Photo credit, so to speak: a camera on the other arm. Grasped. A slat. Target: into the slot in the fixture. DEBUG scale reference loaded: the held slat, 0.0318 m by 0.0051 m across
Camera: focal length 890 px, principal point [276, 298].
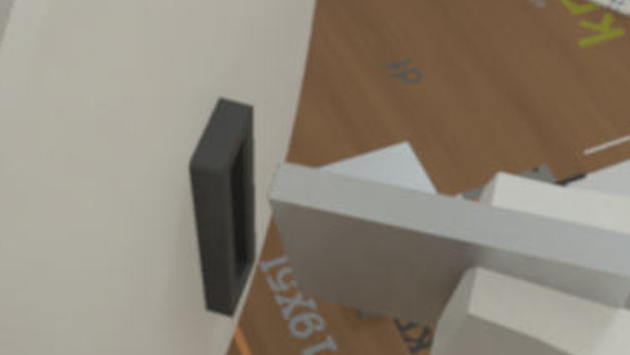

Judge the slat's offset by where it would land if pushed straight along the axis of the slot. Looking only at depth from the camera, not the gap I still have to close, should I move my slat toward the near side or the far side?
Toward the far side.
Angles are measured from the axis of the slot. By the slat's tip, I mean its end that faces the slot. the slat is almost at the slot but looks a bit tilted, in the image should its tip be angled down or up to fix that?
its tip should be angled up.
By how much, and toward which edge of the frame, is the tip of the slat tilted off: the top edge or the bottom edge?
2° toward the bottom edge
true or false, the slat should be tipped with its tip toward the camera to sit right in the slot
true
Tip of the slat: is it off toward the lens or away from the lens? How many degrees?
Away from the lens, 6°
